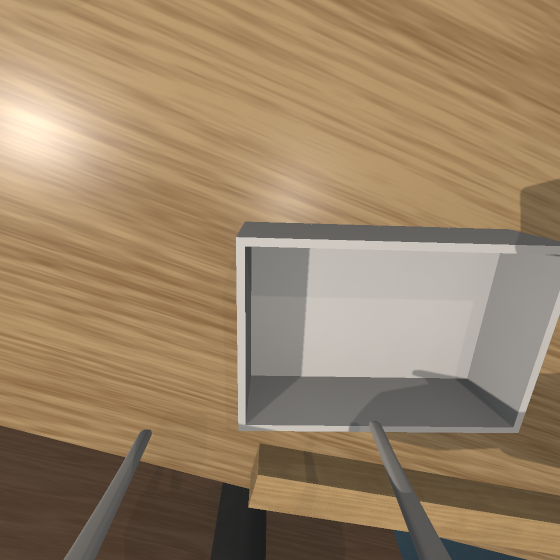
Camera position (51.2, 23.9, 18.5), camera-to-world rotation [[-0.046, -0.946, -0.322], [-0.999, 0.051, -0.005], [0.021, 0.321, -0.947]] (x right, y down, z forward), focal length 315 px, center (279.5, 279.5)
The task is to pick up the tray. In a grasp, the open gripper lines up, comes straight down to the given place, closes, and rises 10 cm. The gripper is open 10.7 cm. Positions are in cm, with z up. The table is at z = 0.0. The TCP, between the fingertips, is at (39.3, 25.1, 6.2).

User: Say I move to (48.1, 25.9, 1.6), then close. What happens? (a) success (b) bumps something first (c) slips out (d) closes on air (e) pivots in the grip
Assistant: b
